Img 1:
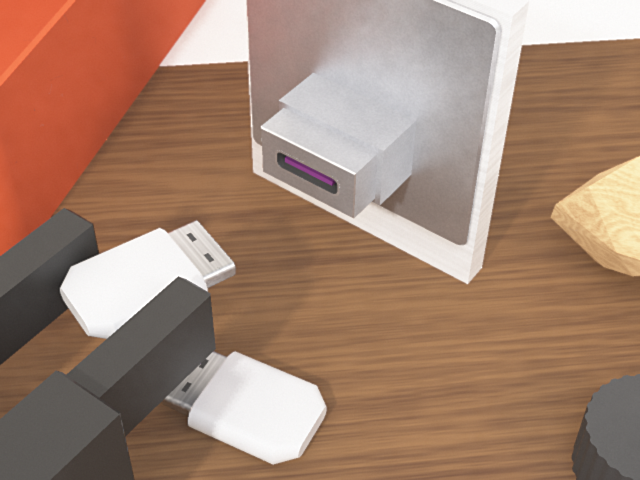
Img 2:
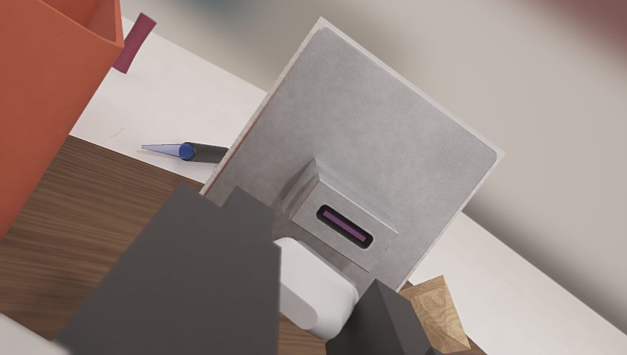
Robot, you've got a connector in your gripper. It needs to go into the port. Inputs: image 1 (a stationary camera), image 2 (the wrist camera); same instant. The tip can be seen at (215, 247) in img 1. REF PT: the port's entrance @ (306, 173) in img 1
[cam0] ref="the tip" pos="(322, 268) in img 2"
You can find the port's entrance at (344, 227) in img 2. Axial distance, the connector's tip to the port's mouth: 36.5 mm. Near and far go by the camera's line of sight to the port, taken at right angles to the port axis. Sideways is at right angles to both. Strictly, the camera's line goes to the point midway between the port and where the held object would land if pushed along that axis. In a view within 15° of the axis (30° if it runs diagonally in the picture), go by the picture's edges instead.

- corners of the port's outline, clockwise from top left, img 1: (276, 150), (337, 181), (337, 196), (277, 165)
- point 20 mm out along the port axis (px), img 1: (267, 208)
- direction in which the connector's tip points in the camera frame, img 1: [0.82, -0.39, 0.42]
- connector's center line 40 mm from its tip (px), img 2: (290, 293)
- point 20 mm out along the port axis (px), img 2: (350, 244)
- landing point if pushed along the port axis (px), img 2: (317, 233)
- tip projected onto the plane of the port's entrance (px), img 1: (289, 182)
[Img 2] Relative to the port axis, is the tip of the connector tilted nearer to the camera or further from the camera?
further
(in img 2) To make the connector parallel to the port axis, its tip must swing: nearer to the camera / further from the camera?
nearer
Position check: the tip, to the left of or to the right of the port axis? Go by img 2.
left
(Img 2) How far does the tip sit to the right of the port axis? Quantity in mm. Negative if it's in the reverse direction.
-11
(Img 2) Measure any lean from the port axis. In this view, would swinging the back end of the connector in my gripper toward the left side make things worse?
Yes
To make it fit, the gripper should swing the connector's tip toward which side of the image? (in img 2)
Left
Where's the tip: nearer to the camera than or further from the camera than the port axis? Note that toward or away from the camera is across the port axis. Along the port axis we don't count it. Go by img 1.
further
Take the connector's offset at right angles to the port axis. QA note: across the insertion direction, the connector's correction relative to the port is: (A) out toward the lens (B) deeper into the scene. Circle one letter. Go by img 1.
A
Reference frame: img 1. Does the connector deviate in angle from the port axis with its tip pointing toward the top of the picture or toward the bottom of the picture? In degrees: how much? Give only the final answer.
down, 16°
